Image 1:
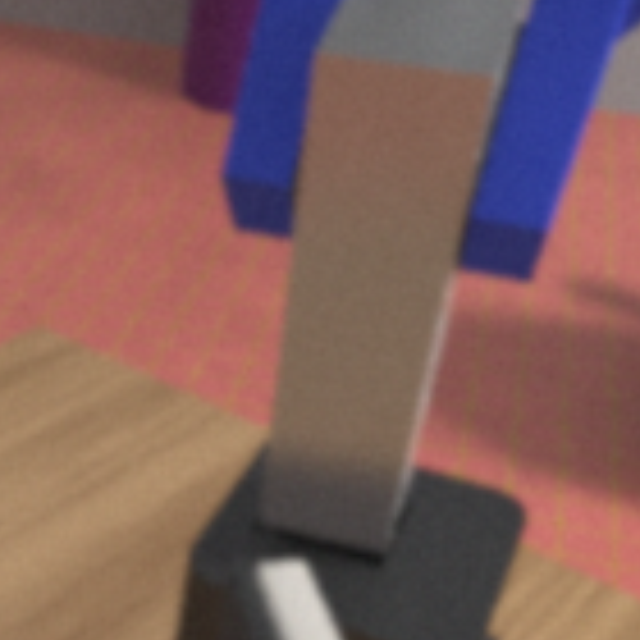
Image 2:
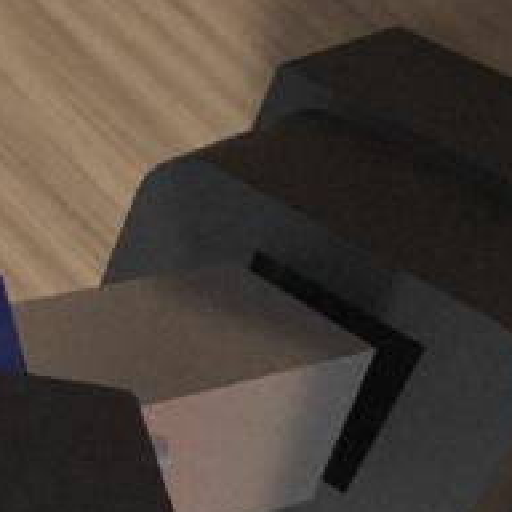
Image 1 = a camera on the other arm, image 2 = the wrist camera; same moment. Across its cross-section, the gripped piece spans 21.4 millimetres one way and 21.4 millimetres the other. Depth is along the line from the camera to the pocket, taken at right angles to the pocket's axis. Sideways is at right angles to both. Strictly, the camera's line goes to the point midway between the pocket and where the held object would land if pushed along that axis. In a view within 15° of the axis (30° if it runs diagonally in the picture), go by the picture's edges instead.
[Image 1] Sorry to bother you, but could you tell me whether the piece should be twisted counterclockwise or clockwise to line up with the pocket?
Clockwise
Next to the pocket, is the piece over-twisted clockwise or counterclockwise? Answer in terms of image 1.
counterclockwise
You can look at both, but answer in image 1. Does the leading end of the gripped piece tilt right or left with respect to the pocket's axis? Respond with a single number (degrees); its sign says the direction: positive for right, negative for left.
2
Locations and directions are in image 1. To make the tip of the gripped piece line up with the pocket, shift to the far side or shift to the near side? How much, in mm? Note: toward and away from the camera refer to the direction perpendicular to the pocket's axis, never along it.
1.1 mm to the far side
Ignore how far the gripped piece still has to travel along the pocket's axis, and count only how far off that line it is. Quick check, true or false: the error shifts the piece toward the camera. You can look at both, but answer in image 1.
True
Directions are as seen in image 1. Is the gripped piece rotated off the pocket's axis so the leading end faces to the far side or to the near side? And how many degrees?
12° to the far side
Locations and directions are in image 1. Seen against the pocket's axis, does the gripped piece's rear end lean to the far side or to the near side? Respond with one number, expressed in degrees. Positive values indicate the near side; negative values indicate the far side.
12
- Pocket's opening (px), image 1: (332, 515)
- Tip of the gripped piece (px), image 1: (336, 494)
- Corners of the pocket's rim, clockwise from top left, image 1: (289, 465), (413, 502), (379, 570), (248, 528)
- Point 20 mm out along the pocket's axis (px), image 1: (356, 416)
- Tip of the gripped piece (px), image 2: (272, 378)
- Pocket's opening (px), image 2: (300, 371)
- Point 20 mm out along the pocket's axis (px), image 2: (217, 422)
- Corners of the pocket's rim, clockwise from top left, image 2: (256, 249), (426, 346), (344, 494), (190, 393)
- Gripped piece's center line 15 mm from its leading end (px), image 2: (188, 399)
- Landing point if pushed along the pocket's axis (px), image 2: (292, 366)
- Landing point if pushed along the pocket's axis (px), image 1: (330, 518)
